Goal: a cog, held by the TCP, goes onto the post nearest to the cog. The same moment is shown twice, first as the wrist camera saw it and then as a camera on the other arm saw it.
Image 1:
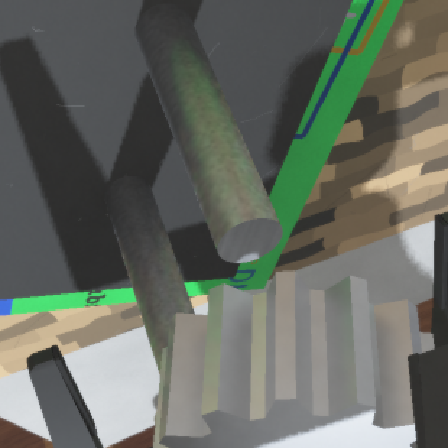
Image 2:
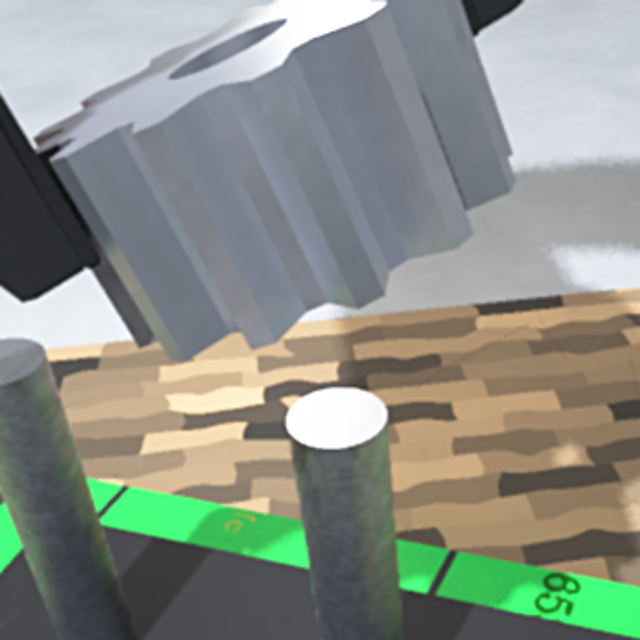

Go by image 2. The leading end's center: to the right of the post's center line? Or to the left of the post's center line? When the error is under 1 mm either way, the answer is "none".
none
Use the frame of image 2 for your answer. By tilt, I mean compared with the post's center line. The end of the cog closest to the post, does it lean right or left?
It leans right.
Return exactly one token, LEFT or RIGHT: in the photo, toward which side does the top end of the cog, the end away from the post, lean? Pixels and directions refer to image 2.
LEFT
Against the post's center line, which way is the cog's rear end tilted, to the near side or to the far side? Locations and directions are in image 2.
far side
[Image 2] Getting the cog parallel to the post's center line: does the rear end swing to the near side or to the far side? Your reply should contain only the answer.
near side
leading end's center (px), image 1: [297, 354]
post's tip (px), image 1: [250, 241]
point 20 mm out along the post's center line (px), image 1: [285, 327]
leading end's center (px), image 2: [319, 241]
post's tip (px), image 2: [337, 417]
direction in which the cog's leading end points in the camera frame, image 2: [0.38, 0.76, 0.53]
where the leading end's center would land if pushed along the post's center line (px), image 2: [339, 421]
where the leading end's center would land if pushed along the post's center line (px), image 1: [252, 243]
